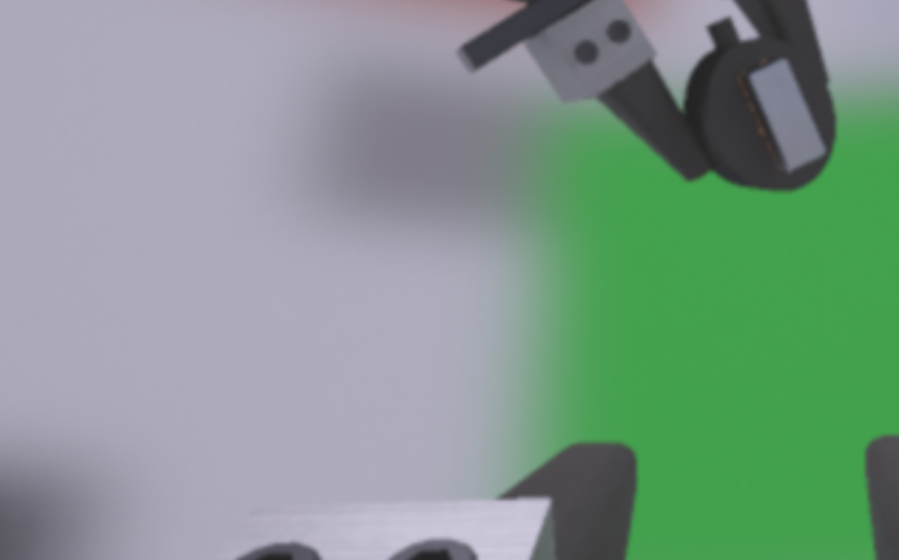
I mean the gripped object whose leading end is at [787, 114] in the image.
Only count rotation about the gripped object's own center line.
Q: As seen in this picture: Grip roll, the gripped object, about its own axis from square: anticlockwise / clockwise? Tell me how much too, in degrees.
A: Clockwise, 9°
